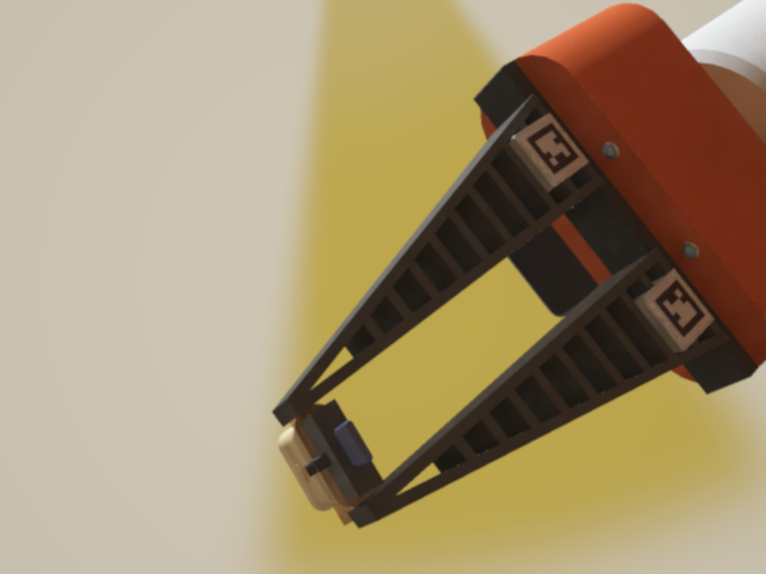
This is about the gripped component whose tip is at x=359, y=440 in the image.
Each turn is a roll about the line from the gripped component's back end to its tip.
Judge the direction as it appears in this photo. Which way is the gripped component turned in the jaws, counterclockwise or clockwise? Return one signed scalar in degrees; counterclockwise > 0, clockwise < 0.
-7
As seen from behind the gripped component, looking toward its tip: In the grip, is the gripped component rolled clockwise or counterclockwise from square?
counterclockwise
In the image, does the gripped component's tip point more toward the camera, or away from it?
toward
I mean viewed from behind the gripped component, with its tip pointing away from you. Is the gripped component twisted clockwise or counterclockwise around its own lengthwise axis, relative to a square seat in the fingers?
counterclockwise
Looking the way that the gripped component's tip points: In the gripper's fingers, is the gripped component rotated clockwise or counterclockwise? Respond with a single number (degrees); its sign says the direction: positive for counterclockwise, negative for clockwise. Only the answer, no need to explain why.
7
